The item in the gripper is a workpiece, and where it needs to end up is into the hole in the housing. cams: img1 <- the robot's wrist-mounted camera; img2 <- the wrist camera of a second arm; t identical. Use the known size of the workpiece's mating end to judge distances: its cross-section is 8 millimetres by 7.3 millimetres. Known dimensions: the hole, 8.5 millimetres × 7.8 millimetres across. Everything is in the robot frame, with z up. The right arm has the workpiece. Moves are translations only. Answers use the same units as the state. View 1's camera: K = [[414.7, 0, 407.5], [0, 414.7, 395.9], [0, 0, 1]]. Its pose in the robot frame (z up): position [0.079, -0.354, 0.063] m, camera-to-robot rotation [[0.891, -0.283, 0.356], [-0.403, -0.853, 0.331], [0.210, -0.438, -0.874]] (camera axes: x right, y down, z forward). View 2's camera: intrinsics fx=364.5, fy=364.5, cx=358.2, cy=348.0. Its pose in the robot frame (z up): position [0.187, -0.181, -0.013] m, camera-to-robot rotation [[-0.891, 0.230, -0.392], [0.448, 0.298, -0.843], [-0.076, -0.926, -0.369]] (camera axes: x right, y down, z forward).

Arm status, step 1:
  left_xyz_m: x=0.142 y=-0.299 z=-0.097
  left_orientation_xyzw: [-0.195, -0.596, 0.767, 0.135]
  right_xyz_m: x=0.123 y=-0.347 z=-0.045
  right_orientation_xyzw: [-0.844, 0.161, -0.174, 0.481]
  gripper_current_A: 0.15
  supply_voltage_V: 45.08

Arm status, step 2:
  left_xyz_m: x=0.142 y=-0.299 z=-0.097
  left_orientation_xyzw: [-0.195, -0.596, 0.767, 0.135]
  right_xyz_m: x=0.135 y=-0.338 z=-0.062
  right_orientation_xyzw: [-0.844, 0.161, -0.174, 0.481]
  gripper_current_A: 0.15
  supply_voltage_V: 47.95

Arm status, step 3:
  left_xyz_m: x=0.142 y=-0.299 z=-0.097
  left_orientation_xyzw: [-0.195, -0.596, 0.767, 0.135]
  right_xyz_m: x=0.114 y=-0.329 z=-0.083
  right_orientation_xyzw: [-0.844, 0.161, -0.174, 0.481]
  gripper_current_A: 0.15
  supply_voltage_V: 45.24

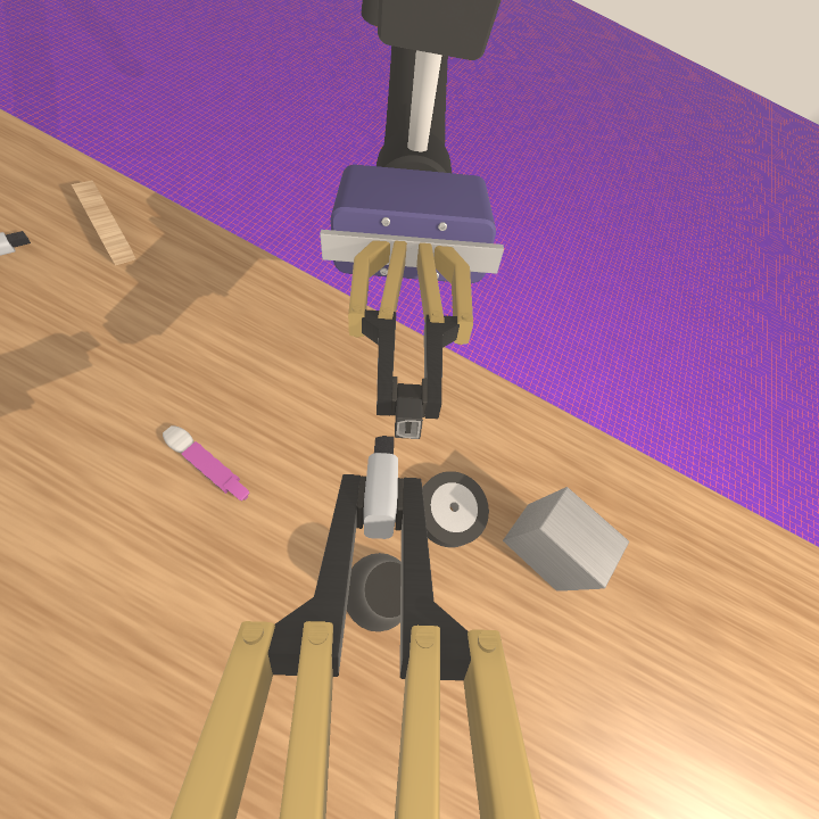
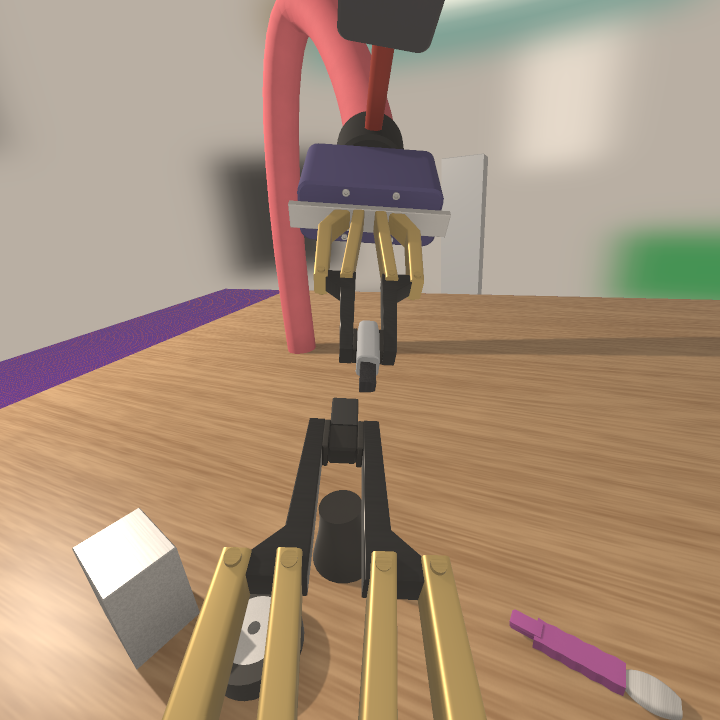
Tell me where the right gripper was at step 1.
x=0.123 y=-0.347 z=-0.045
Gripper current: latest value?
0.15 A
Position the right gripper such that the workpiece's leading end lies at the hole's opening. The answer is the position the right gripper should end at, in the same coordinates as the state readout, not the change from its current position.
x=0.127 y=-0.326 z=-0.087
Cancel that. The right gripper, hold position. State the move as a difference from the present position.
x=0.000 y=0.000 z=0.000
